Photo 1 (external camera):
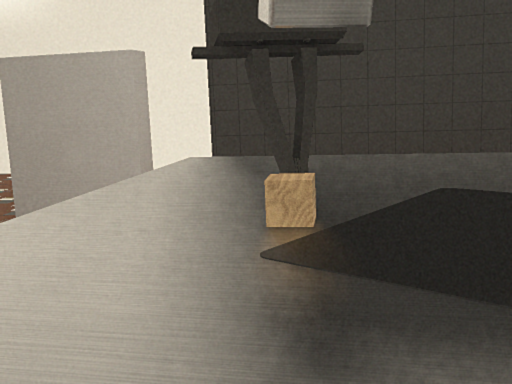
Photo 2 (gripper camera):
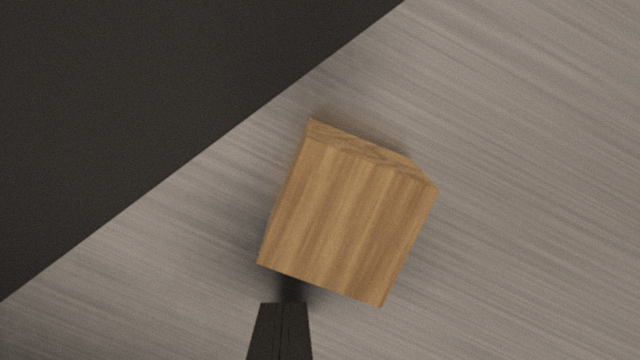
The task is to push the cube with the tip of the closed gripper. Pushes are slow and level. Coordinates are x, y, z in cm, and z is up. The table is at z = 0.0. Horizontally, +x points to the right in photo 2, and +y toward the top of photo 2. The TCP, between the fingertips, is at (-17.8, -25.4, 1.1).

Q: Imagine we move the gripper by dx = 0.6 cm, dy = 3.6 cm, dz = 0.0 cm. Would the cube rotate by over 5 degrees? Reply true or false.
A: true

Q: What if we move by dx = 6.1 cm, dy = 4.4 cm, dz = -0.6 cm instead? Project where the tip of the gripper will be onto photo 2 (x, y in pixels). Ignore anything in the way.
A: (525, 161)
